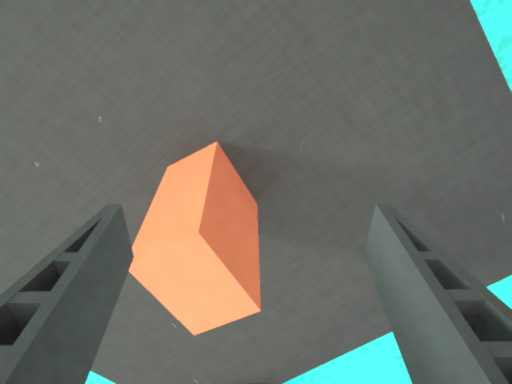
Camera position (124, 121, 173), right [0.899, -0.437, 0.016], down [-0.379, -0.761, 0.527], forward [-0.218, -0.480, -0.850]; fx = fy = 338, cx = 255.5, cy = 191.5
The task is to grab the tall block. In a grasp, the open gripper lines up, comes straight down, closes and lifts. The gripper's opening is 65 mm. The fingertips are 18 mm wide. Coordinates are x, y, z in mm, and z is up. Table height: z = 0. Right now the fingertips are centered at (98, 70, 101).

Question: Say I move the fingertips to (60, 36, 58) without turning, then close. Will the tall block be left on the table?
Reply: No.

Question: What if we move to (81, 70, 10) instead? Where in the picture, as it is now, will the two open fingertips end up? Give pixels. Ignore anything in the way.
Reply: (155, 131) and (283, 131)

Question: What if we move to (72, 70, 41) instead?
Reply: (121, 166) and (270, 166)

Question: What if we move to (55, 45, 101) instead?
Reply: (68, 330) and (264, 329)

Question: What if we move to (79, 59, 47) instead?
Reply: (144, 186) and (294, 187)

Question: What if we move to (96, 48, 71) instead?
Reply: (182, 224) and (354, 223)

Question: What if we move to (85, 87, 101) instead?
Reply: (41, 203) and (298, 203)

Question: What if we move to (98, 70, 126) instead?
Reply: (89, 308) and (403, 306)

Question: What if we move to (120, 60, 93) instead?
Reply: (216, 210) and (440, 210)
